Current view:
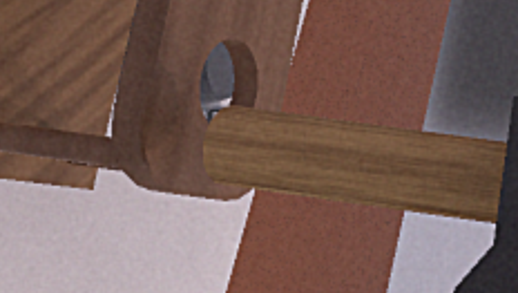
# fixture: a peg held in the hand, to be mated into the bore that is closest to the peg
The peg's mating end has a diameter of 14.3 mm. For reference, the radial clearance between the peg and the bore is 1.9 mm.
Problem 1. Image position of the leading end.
x=228, y=145
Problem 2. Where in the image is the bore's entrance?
x=230, y=85
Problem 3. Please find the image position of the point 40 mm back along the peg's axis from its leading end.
x=446, y=175
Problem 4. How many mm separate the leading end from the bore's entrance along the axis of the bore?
6.6 mm
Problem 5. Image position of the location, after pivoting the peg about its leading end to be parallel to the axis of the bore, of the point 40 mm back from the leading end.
x=446, y=174
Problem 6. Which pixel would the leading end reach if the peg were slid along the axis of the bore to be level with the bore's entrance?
x=193, y=140
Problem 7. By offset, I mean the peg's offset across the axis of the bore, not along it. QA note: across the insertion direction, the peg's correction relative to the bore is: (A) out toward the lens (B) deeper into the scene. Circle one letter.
B
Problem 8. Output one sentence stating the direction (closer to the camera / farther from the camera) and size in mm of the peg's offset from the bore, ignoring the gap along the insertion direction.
The peg is 8.5 mm closer to the camera.
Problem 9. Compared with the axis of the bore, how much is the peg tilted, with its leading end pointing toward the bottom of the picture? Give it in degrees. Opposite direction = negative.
0
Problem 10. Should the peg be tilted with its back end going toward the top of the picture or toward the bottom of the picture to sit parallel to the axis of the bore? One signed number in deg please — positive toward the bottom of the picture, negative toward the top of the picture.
0
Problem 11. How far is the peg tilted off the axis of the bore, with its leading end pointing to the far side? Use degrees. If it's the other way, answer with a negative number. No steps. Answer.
0
